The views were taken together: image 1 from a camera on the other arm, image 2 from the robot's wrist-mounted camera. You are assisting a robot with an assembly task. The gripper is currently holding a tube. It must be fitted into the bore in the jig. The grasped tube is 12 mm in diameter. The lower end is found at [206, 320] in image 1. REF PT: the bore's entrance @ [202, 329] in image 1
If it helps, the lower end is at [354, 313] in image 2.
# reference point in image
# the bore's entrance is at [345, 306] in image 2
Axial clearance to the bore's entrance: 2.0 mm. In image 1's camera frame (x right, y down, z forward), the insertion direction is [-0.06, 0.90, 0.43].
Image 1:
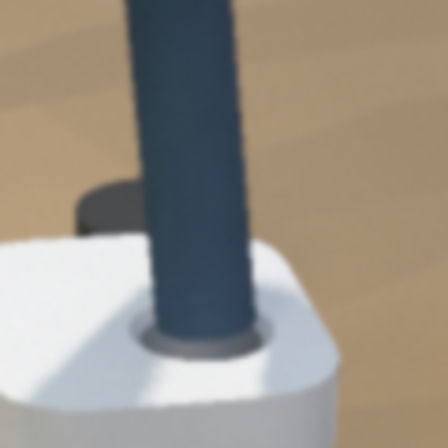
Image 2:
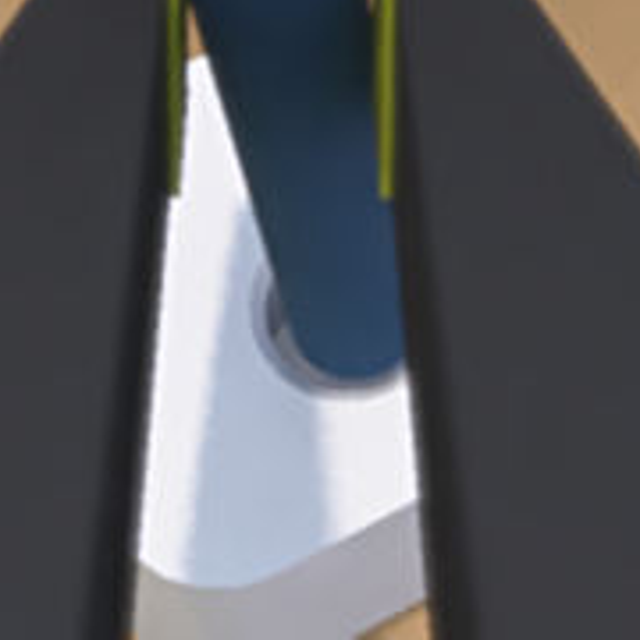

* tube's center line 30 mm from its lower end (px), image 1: [185, 75]
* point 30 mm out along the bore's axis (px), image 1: [209, 89]
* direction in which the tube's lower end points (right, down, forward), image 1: [0.05, 0.91, 0.41]
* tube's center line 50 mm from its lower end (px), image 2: [294, 60]
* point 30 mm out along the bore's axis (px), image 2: [353, 169]
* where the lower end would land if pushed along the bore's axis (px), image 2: [354, 321]
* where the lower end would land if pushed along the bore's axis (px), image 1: [205, 335]
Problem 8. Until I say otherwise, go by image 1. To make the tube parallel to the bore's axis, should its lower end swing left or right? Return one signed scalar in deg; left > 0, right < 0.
+6
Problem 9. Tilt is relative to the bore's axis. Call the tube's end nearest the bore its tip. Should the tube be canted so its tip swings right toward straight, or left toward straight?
Left
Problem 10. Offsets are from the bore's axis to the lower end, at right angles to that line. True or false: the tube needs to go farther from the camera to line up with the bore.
True
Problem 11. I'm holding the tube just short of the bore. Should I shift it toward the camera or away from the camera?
I should shift it away from the camera.
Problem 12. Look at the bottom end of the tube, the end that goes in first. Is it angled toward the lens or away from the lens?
toward
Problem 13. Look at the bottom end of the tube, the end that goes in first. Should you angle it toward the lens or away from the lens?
away
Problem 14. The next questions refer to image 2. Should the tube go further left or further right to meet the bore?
left
